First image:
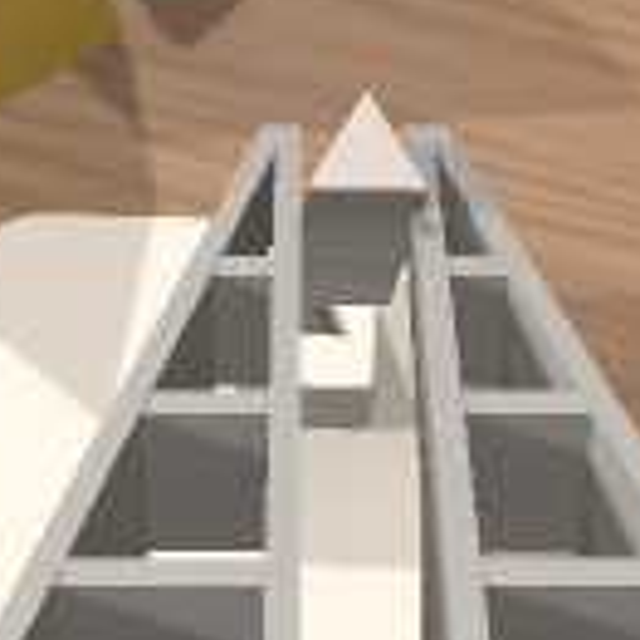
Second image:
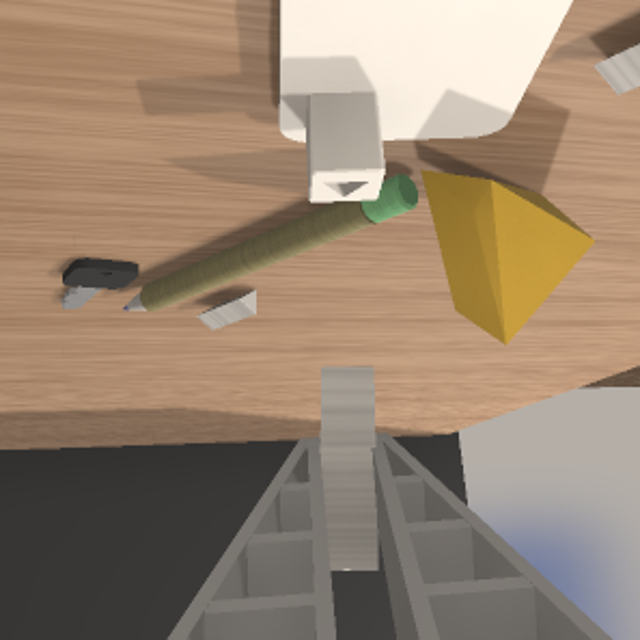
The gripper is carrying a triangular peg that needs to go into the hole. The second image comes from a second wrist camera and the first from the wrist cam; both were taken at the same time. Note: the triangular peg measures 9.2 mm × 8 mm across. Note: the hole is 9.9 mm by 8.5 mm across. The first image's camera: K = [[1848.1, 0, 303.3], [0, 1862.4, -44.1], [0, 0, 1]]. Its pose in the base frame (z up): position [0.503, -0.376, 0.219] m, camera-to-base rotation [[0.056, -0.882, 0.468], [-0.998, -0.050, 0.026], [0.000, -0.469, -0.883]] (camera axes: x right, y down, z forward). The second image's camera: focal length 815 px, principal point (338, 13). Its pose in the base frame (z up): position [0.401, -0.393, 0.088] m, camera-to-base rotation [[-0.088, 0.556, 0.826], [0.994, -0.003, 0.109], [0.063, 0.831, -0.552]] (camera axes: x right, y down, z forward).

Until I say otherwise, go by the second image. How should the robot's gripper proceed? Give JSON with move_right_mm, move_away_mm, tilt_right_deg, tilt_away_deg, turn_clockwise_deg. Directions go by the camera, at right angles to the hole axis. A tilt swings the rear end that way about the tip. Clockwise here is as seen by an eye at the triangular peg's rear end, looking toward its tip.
{"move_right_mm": 2.2, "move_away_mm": 8.7, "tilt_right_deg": 4, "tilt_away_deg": 1, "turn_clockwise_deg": 2}
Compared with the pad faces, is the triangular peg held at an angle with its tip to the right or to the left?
right
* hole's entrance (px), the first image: (306, 309)
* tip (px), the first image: (337, 275)
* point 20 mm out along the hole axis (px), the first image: (306, 248)
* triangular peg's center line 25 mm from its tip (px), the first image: (363, 175)
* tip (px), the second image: (347, 369)
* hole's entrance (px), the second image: (345, 187)
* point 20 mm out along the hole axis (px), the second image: (352, 283)
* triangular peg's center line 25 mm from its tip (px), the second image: (347, 537)
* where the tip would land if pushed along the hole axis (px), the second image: (334, 172)
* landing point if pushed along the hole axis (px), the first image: (331, 387)
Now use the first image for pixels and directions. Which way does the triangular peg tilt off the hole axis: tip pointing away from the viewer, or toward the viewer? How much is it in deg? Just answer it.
away, 0.6°
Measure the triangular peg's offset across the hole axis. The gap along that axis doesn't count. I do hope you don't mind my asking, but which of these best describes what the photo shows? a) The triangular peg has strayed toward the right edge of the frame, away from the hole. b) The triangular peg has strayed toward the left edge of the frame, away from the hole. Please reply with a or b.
a
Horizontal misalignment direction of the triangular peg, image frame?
right
